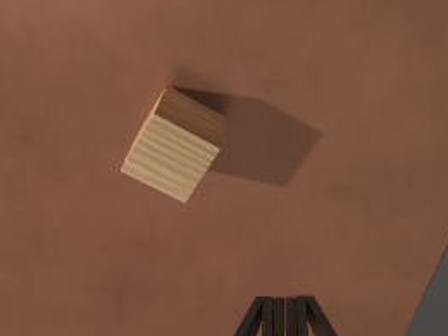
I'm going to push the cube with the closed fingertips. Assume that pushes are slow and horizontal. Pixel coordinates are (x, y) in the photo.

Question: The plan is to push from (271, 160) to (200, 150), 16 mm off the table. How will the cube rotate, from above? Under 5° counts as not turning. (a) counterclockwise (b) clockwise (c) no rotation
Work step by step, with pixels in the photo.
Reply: In the photo, it goes mostly left.
The center of mass is at (175, 142).
The push's line passes through the center of mass.
Pushing left, through the center of mass, slides it with almost no turn.
Answer: c
